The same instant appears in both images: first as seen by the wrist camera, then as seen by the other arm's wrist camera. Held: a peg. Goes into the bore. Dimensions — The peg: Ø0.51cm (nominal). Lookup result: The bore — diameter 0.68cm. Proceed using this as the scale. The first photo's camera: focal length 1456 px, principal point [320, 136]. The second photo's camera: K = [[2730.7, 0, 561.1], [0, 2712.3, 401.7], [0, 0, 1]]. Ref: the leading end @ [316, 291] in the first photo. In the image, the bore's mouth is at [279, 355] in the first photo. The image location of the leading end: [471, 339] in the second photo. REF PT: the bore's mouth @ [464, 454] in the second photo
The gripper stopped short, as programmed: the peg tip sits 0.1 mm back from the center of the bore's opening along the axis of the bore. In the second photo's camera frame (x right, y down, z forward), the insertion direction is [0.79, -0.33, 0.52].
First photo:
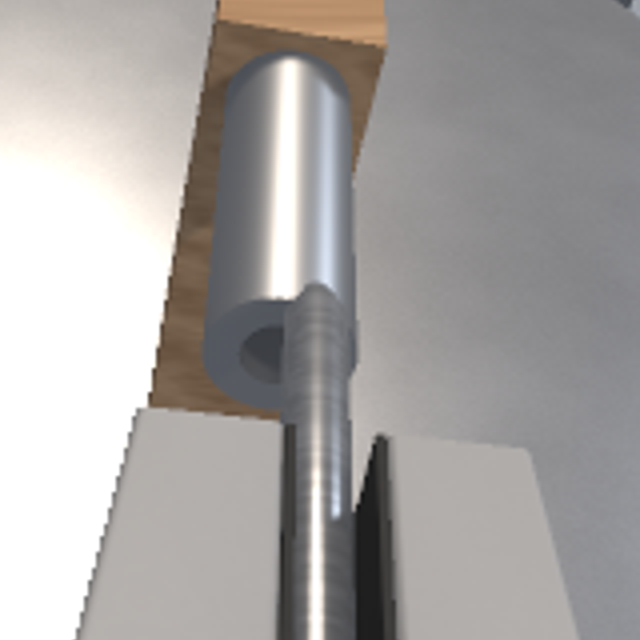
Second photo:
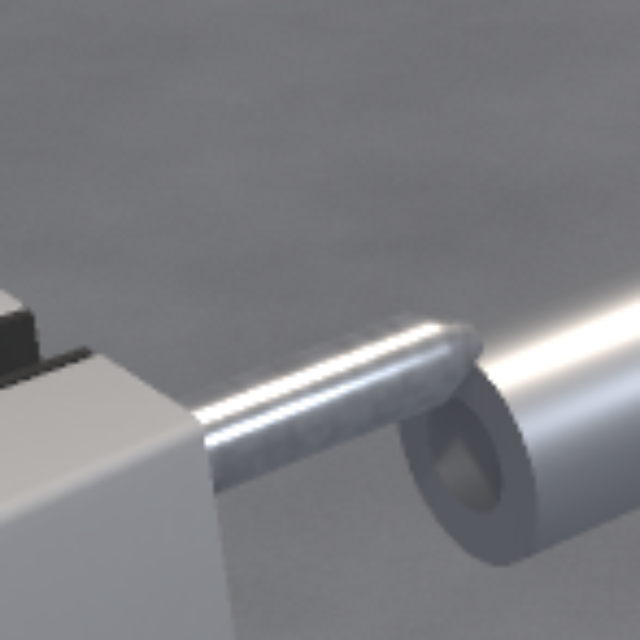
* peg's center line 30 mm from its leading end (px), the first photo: [315, 607]
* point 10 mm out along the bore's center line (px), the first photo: [277, 446]
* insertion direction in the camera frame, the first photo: [0.00, -0.58, 0.81]
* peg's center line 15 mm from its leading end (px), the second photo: [224, 435]
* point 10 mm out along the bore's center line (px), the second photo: [308, 519]
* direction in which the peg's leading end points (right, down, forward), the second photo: [0.79, -0.33, 0.52]
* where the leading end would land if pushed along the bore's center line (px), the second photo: [473, 339]
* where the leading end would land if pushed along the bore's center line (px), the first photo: [316, 289]
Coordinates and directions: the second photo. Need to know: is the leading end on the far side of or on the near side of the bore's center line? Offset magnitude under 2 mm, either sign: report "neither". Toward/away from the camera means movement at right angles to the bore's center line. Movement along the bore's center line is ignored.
near side
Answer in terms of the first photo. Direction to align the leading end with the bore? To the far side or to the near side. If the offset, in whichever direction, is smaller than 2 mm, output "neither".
far side
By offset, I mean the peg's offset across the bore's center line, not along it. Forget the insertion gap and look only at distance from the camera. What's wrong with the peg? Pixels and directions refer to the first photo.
Too close to the camera.
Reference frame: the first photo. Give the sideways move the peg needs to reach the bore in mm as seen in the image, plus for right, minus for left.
-2.9 mm
